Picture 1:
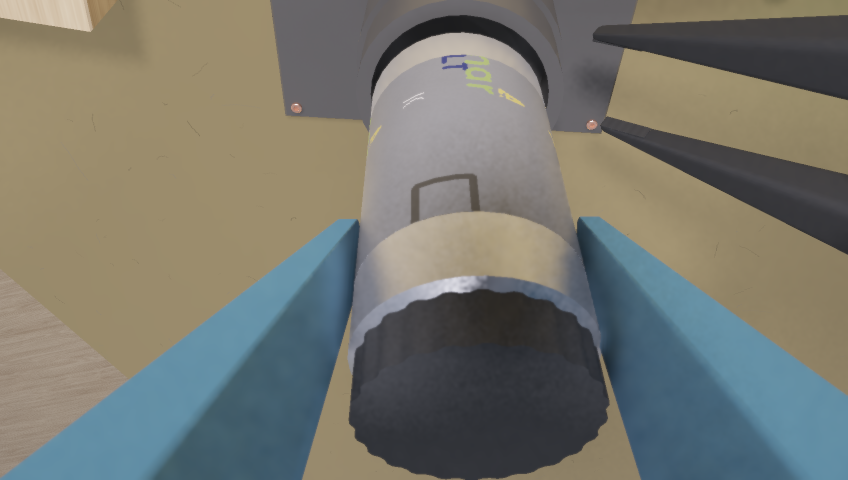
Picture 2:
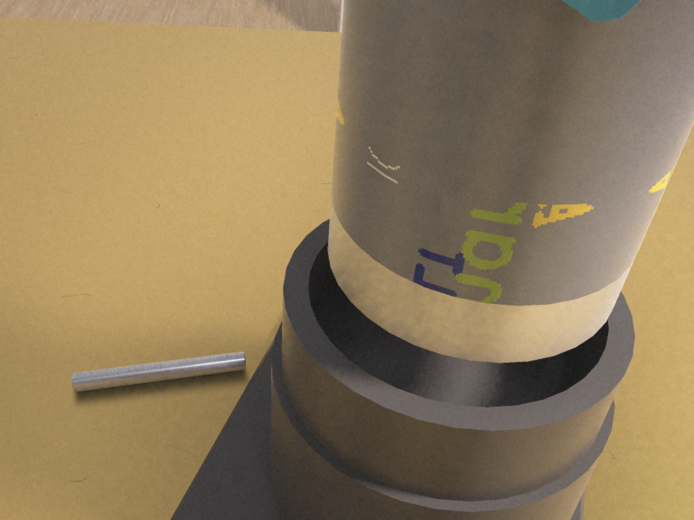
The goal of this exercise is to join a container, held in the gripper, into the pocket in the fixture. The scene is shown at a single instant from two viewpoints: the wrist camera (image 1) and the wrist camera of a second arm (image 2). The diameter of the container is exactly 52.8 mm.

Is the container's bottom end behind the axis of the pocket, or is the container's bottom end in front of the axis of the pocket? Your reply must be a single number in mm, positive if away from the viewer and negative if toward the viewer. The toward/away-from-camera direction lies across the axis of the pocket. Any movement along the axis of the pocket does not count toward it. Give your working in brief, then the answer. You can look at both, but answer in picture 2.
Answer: Picture 2: leading end at [468, 262], pocket at [456, 291]
Picture 1: leading end at [456, 108], pocket at [459, 99]
Let g be the gap along the axis, d the offset away from picture 2's camera, and s the offset to the right in picture 2
s ≈ 1.0 mm
In picture 2 it looks 5.8 mm out along the axis: 0.78 g + 0.63 d = 5.8
In picture 1 it looks -0.8 mm across the axis (right is positive): -1.0 d + 0.03 s = -0.8
Solving: g = 6.8 mm, d = 0.8 mm
So: 0.8
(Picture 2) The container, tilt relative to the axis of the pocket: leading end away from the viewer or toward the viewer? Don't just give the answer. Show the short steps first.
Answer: If it were straight, the container would be seen about 53° from end-on
It's seen about 51° from end-on
Its back end leans 53 - 51 = 2° toward the viewer, so its leading end points away from the viewer
So: Away
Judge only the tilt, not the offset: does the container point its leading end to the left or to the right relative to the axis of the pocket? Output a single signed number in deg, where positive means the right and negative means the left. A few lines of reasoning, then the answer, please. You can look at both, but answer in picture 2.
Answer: Leading end at [468, 262]
30 mm back along its center line: [502, 119]
If it were straight, that would be at [502, 115]
The difference has a component of 1.2 px to the right
At about 6.36 px/mm, that's 1.2 / 6.36 = 0.2 mm
Its back end leans asin(0.2 / 30) = 0° that way
So: 0
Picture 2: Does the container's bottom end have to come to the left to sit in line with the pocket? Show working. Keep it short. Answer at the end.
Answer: Leading end at [468, 262], pocket at [456, 291]
Gap along the axis ≈ 6.8 mm
Pushed straight in, it lands at [462, 289]
Its miss has a component of 5.1 px to the right
Scale that way ≈ 5.29 px/mm
Offset = 5.1 / 5.29 = 1.0 mm
So: Yes
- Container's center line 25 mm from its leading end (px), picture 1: [460, 157]
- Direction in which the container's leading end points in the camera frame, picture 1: [-0.02, -0.70, 0.72]
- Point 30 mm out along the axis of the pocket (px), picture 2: [487, 154]
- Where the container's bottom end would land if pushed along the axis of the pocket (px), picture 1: [456, 96]
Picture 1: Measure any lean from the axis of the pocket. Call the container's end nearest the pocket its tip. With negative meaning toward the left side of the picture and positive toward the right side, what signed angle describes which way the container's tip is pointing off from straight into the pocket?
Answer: -3°
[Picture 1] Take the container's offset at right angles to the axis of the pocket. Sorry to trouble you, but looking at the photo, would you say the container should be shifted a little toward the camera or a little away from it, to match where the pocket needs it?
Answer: away
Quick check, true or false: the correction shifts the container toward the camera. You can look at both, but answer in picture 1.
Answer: False
